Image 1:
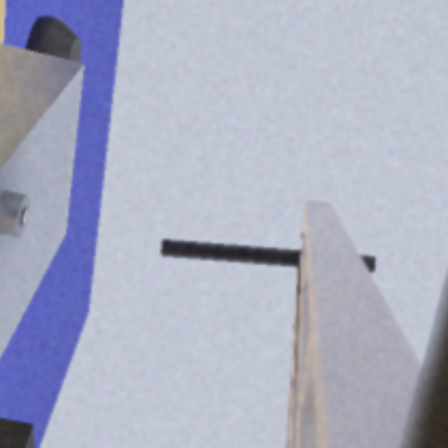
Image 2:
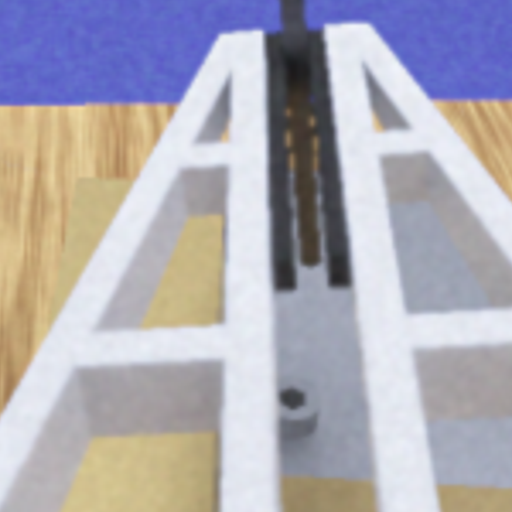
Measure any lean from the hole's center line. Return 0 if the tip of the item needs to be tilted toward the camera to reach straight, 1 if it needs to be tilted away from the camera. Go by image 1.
0
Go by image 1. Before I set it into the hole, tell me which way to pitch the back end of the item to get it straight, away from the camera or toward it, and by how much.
Away from the camera by 4°
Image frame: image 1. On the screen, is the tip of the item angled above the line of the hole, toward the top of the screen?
No
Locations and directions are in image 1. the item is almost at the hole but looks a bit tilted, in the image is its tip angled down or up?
its tip is angled down.
